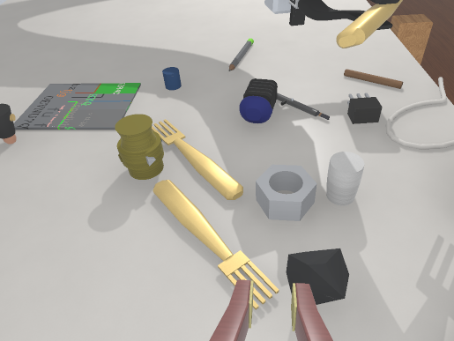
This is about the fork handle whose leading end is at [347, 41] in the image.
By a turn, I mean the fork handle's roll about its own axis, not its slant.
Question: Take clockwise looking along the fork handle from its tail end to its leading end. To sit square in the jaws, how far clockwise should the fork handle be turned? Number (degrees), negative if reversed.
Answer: -29
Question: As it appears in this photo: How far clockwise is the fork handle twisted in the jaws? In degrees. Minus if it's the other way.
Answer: -29
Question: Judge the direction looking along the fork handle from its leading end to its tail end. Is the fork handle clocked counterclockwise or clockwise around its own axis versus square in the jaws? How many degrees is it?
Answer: Counterclockwise, 29 deg
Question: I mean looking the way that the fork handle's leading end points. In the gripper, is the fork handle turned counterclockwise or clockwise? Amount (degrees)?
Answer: Clockwise, 29 deg
